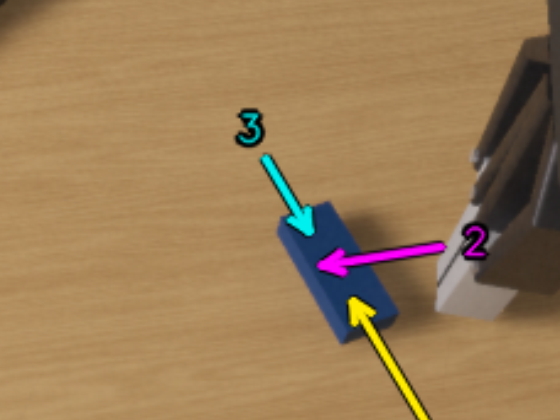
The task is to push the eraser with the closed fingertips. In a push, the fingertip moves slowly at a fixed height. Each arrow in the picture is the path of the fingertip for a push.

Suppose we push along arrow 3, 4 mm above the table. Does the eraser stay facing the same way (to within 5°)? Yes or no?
Yes
